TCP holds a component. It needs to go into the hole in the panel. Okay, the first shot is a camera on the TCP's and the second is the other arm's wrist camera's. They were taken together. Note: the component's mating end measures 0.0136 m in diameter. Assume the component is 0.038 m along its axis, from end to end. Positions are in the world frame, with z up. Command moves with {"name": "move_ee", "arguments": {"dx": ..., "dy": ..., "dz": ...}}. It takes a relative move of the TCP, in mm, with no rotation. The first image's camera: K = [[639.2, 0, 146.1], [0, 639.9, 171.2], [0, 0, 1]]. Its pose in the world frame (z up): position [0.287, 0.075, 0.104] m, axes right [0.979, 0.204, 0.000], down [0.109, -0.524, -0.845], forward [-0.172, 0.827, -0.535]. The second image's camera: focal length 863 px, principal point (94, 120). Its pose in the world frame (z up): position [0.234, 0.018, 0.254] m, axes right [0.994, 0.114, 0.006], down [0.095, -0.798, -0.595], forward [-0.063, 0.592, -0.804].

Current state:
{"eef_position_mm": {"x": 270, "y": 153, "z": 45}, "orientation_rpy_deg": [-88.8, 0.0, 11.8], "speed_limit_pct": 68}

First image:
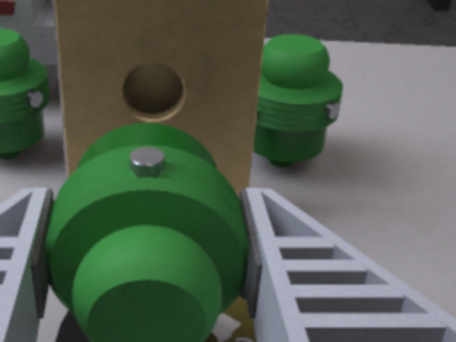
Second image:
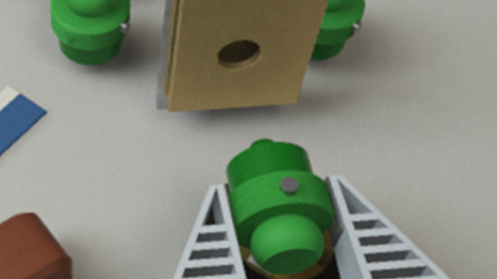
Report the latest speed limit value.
68%
